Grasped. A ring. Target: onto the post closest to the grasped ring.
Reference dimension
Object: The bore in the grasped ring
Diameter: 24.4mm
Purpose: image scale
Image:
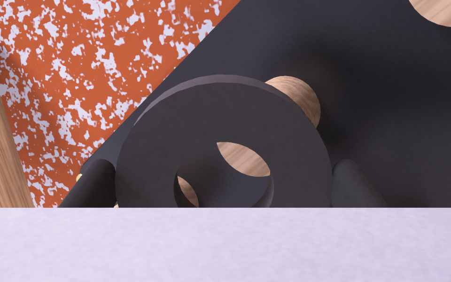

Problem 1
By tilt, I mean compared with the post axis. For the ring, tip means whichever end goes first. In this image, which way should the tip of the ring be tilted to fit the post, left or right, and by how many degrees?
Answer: Right, 24 degrees
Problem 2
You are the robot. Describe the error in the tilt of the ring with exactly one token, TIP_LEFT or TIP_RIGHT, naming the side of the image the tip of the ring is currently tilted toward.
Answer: TIP_LEFT
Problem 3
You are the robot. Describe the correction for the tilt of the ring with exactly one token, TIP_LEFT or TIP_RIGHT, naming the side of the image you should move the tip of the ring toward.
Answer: TIP_RIGHT
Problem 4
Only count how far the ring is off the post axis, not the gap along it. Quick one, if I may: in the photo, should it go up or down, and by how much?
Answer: Up, 6.4 mm
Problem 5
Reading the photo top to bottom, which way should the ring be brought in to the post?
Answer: Toward the top
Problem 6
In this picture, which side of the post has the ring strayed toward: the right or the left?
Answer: It has strayed toward the left.
